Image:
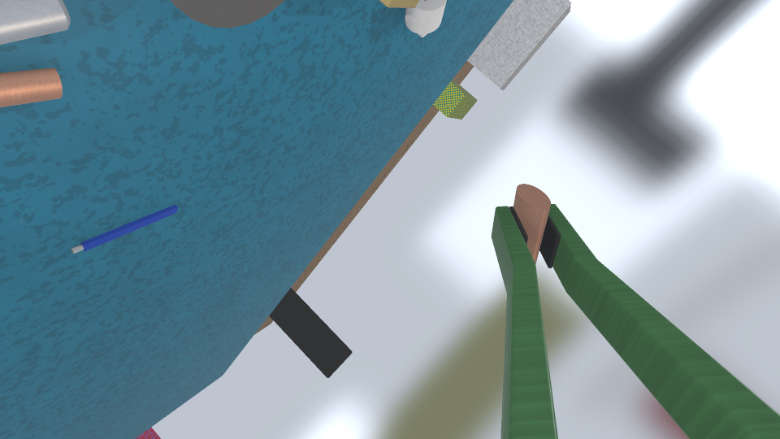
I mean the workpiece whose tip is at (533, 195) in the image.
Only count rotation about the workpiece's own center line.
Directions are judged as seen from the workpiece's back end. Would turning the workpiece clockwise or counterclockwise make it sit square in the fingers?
Counterclockwise

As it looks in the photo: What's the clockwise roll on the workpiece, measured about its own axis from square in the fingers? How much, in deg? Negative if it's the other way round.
-12

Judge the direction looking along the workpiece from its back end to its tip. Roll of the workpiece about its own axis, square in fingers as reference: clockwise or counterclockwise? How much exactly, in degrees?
Clockwise, 12°

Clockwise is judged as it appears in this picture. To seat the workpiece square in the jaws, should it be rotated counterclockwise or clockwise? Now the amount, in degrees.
Clockwise, 12°
